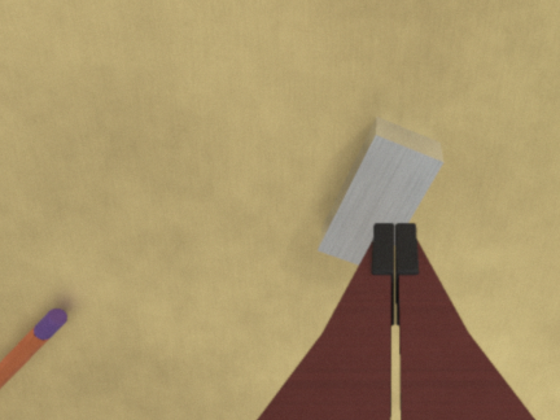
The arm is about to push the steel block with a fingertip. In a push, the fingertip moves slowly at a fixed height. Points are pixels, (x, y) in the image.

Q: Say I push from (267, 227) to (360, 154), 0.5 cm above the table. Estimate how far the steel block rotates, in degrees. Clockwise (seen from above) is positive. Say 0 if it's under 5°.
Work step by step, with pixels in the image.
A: In the image, it goes mostly right.
The center of mass is at (378, 197).
The push's line passes above the center of mass.
Pushing right, above the center of mass, turns it clockwise.
Answer: 10
